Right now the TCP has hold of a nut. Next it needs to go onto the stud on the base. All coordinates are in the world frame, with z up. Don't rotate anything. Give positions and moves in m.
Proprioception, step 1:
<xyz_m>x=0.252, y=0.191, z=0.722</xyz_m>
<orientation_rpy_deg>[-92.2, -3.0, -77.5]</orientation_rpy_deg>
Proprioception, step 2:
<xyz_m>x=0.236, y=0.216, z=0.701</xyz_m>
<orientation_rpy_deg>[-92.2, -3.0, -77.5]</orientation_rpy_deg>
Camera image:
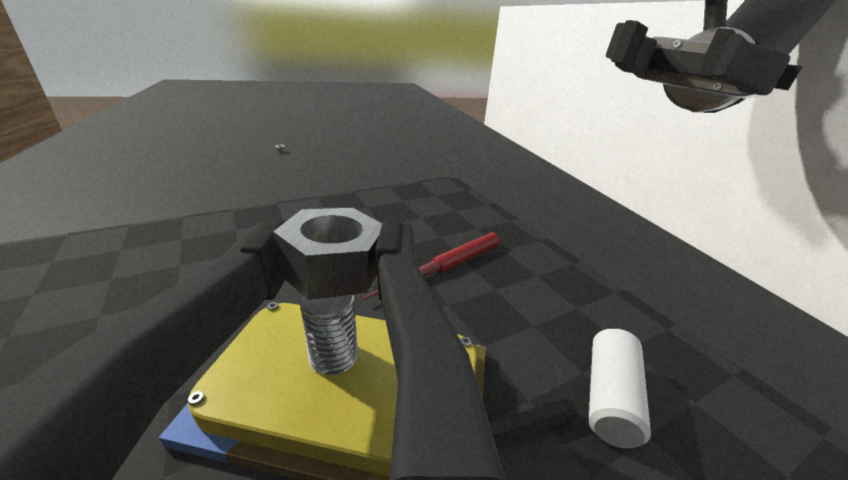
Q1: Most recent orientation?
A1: [-92.2, -3.0, -77.5]
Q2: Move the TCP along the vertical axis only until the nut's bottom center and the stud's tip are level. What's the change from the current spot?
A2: x=0.000, y=0.000, z=-0.010
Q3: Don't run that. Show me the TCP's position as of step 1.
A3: x=0.252, y=0.191, z=0.722
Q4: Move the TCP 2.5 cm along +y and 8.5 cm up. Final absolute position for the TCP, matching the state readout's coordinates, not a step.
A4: x=0.236, y=0.241, z=0.786
